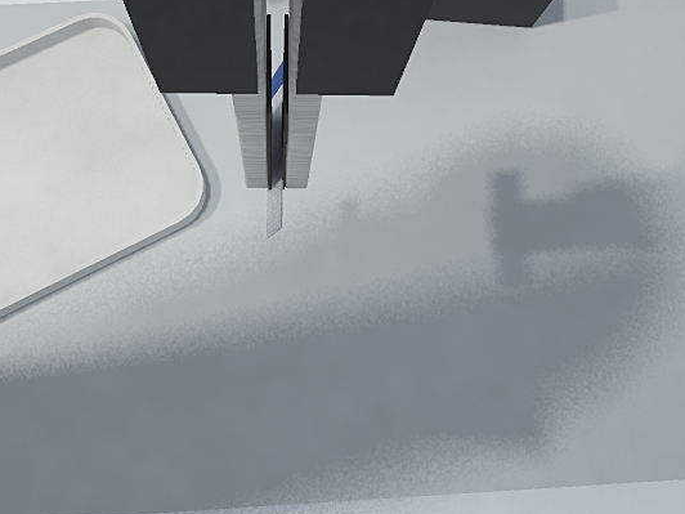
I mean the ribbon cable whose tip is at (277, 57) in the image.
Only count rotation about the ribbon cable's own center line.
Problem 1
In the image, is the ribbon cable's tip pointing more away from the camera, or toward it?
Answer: away

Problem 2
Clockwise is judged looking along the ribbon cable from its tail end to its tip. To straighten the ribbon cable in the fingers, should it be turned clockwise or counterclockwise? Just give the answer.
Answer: counterclockwise
